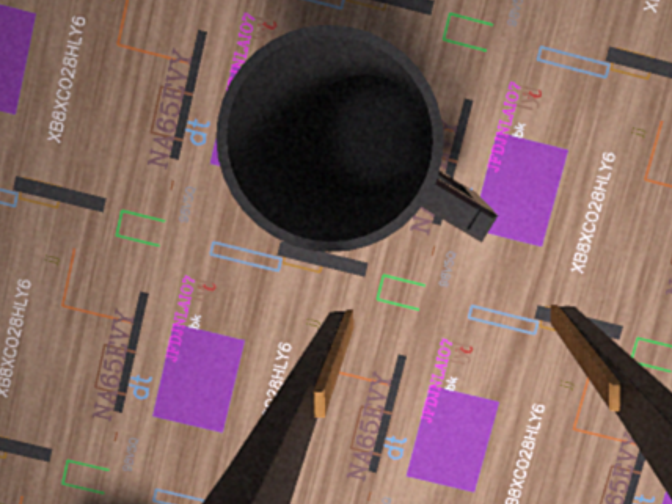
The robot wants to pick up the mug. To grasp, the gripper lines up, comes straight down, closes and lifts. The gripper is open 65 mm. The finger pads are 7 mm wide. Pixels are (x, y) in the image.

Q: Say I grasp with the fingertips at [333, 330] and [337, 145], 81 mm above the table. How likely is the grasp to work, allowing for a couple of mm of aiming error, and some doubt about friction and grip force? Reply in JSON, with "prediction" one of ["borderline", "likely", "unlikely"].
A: {"prediction": "likely"}
